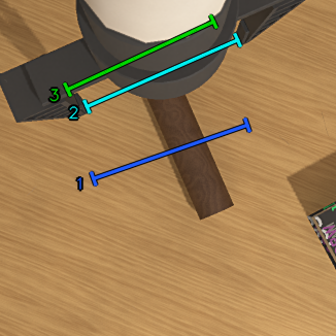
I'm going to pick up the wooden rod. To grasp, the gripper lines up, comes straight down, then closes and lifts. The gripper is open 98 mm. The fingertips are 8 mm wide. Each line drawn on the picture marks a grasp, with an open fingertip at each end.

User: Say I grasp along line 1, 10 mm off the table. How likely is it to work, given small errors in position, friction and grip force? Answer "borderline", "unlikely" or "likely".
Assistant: likely
